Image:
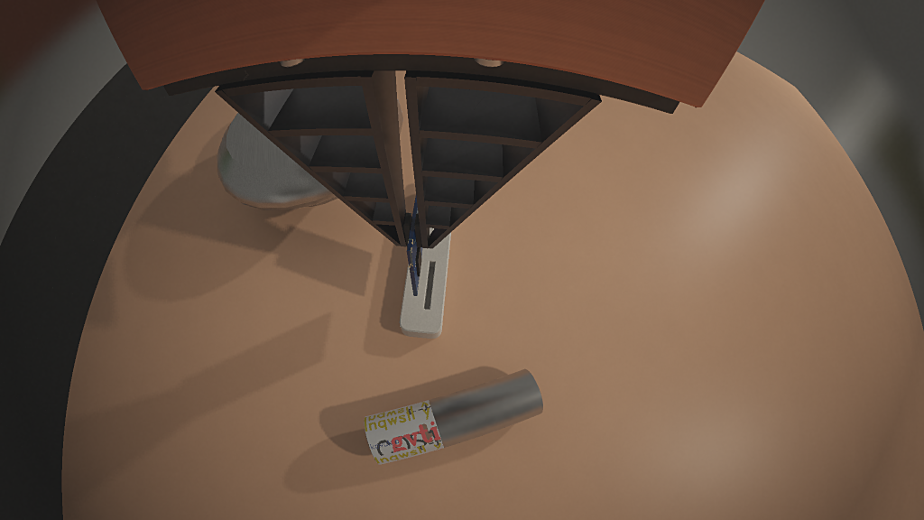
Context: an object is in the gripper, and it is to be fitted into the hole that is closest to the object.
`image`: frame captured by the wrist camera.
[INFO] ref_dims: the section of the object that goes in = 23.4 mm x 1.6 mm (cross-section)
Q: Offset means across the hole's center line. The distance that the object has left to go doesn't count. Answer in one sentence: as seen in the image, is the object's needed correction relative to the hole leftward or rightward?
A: Its needed correction is rightward.

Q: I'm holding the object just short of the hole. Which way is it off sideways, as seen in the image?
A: Left.

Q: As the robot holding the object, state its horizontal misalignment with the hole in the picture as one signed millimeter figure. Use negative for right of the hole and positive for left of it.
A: +4.5 mm
